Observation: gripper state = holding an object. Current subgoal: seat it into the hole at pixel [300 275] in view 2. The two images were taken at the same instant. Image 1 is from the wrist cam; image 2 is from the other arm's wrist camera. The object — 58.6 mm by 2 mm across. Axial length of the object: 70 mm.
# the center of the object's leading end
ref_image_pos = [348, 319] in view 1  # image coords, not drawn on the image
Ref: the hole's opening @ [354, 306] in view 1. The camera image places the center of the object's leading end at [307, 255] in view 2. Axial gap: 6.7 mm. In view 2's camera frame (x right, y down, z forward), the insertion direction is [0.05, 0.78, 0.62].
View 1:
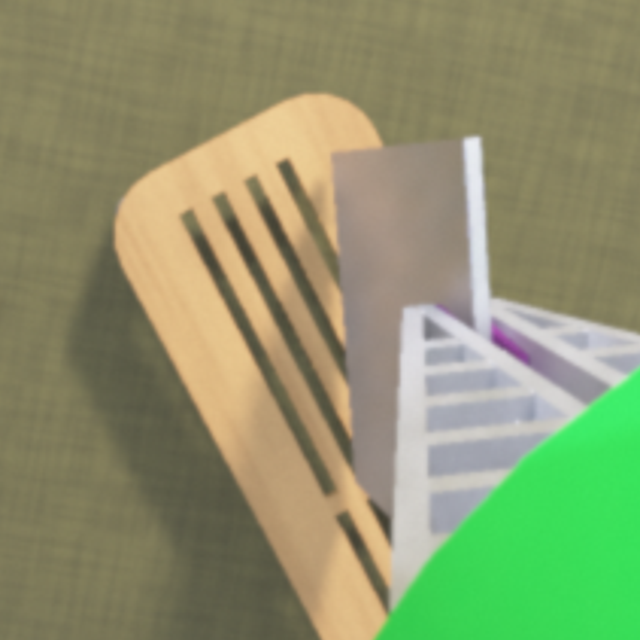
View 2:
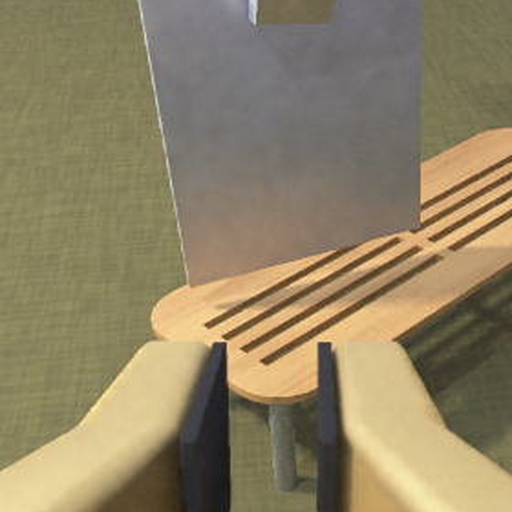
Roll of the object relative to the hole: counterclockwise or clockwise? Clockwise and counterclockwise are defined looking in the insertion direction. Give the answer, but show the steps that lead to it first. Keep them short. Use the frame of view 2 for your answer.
Across its leading end, its midline runs from [191, 286] to [417, 226]
Matched to the hole, that would run from [214, 307] to [389, 210]
So it's rolled about 23° clockwise
Answer: Clockwise
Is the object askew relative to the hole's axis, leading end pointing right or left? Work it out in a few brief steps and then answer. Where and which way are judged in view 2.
Leading end at [307, 255]
50 mm back along its center line: [290, 43]
If it were straight, that would be at [298, 44]
The difference has a component of 8.1 px left
At about 4.9 px/mm, that's 8.1 / 4.9 = 1.7 mm
Its tail end leans asin(1.7 / 50) = 2° that way, so its leading end points right
Answer: Right
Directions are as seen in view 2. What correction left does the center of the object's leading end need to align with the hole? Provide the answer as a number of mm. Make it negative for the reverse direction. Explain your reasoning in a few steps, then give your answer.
Leading end at [307, 255], hole at [300, 275]
Gap along the axis ≈ 6.7 mm
Pushed straight in, it lands at [308, 279]
Its miss has a component of 8.3 px right
Scale that way ≈ 4.12 px/mm
Offset = 8.3 / 4.12 = 2.0 mm
Answer: 2.0
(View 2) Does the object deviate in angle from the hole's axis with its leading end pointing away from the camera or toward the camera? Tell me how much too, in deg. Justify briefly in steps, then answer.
Leading end at [307, 255]
50 mm back along its center line: [290, 43]
If it were straight, that would be at [298, 44]
The difference has a component of 2.1 px away from the camera
At about 1.68 px/mm, that's 2.1 / 1.68 = 1.2 mm
Its tail end leans asin(1.2 / 50) = 1° that way, so its leading end points toward the camera
Answer: Toward, 1°
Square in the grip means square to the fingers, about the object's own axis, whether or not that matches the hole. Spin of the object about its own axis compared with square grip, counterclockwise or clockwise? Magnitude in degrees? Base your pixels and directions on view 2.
0°
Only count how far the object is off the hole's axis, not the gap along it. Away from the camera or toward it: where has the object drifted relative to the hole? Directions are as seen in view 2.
Toward it
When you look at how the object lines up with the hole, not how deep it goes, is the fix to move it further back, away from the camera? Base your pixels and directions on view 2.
Yes
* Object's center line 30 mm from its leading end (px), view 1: [395, 342]
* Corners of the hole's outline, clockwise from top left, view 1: [274, 163], [288, 156], [431, 442], [418, 449]
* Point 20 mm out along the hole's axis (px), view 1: [380, 322]
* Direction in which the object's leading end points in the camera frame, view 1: [-0.13, -0.13, 0.98]
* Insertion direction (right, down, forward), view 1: [-0.09, -0.15, 0.98]
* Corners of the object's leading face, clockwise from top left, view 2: [190, 284], [415, 225], [419, 228], [192, 288]
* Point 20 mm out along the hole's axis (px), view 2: [296, 201]
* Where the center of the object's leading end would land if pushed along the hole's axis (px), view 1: [340, 314]
